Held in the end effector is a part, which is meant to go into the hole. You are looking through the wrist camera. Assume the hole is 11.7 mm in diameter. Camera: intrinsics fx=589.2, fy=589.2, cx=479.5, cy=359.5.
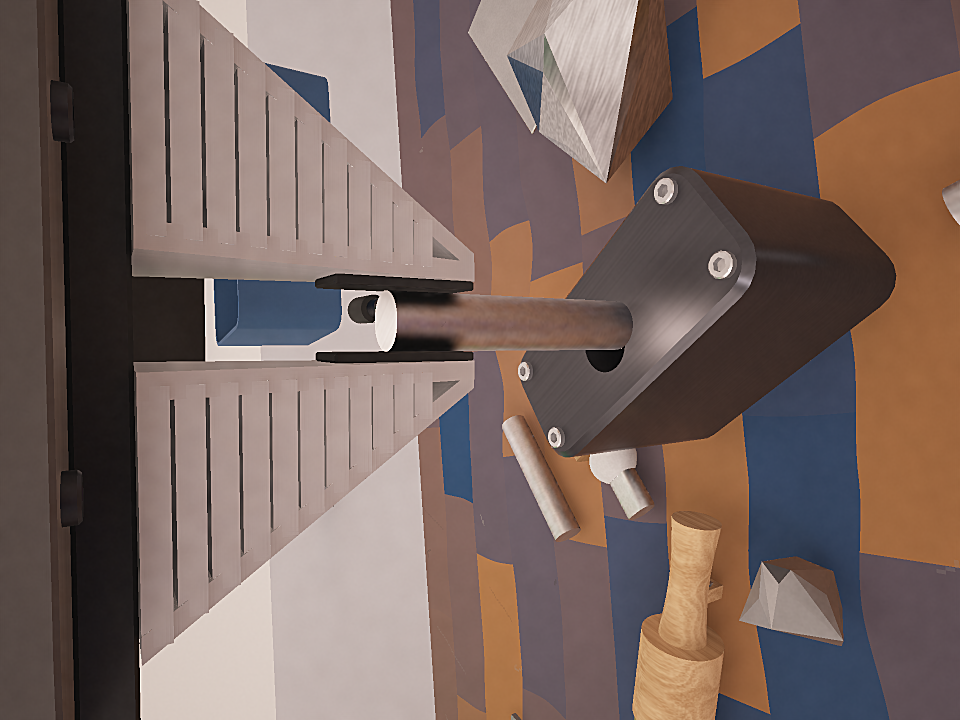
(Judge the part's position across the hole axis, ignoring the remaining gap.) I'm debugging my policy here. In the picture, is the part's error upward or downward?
Upward

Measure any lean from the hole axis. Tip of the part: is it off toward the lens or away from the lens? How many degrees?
Toward the lens, 2°

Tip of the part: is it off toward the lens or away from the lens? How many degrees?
Toward the lens, 2°

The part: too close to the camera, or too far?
Too close
